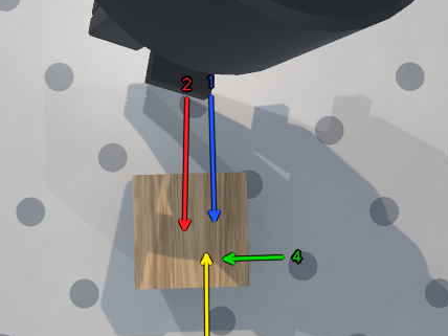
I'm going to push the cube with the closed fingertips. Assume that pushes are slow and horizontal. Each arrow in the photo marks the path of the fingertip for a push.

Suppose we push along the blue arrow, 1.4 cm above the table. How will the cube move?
It slides, and turns clockwise by about 35° (seen from above).
